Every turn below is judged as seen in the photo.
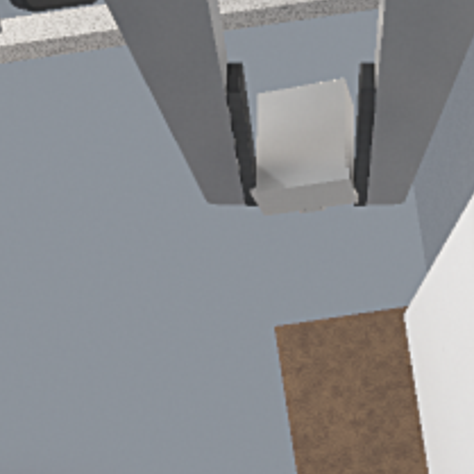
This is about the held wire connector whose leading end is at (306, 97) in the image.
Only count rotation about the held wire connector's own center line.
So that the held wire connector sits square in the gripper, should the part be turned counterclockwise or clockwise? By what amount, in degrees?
14° clockwise
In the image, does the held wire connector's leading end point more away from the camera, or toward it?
Away
